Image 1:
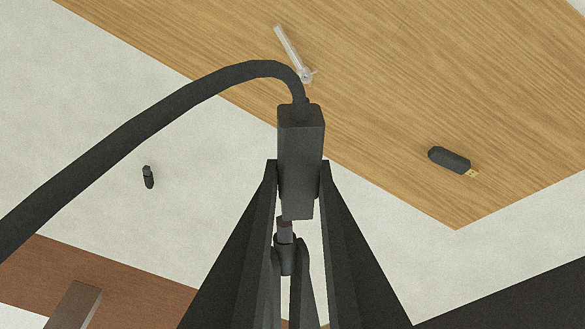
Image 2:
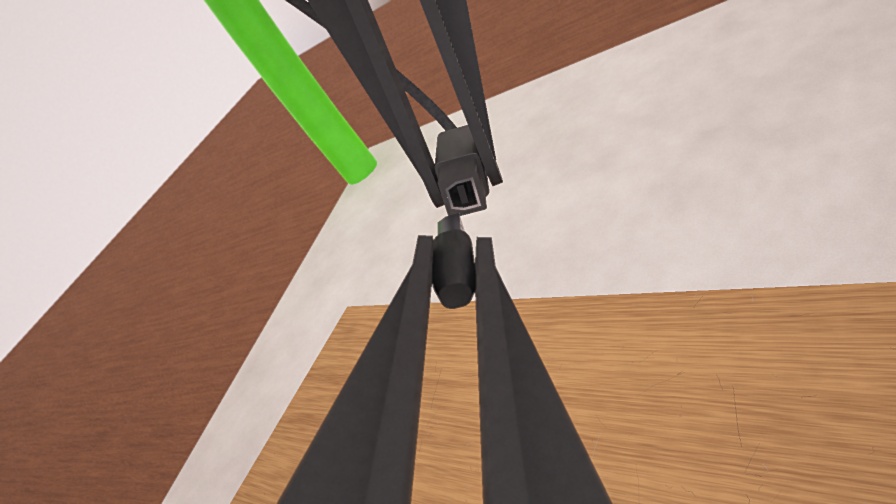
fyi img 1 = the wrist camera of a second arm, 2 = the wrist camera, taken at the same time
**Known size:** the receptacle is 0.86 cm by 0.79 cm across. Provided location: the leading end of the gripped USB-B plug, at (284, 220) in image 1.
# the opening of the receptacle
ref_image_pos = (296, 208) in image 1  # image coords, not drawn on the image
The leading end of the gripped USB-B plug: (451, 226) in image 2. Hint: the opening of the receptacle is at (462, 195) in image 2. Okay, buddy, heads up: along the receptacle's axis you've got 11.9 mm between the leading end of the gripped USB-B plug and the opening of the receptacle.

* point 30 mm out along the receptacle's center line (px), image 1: (294, 251)
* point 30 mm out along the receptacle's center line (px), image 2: (463, 238)
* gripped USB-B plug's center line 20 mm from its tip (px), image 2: (453, 258)
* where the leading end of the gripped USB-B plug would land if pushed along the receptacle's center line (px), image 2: (451, 210)
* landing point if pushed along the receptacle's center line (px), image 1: (284, 202)
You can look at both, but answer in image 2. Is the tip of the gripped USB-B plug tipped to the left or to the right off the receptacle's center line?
left
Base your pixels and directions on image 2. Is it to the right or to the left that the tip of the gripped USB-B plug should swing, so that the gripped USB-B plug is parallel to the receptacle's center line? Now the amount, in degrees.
2 deg right
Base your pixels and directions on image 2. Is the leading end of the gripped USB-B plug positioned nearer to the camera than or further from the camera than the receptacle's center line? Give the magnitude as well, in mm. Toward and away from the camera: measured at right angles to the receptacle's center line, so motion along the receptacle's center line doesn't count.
5 mm further
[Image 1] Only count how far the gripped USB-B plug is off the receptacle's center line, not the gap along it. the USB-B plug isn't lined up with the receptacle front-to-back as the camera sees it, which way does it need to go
forward, toward the camera
